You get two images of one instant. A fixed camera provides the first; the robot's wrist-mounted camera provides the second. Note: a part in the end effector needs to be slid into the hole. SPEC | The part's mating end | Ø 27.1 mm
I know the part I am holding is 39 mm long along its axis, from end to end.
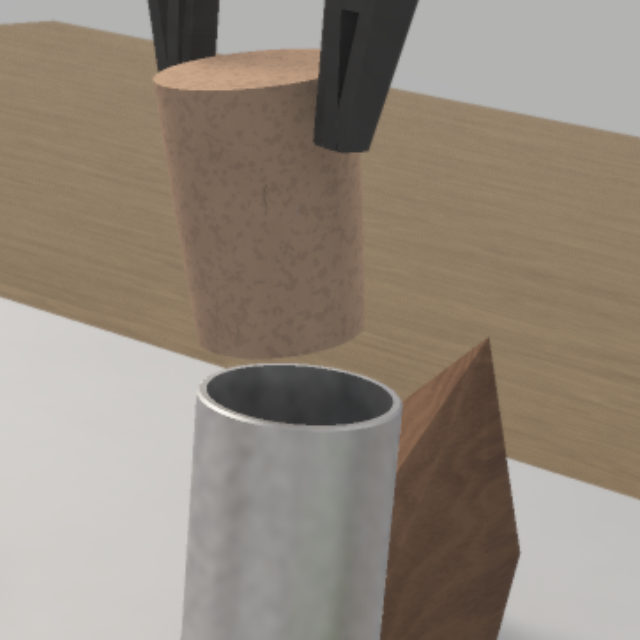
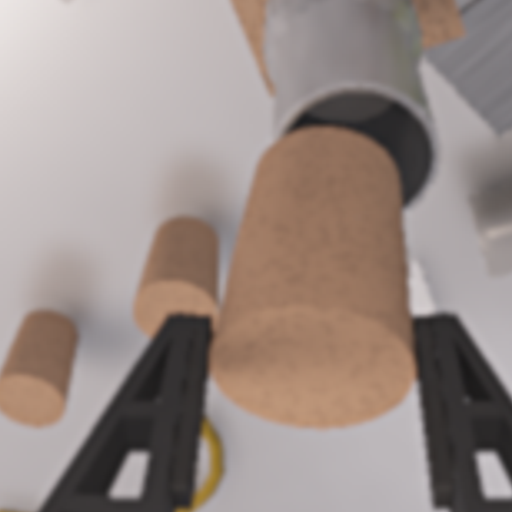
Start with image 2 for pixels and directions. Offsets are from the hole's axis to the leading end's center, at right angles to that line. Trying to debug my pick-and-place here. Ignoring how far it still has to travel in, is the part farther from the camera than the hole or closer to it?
Closer
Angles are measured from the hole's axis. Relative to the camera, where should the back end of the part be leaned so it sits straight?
Toward the camera
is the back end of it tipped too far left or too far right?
left
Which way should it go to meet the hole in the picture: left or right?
Right
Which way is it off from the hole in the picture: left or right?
Left
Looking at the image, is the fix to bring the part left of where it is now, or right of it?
The fix is to bring it right.
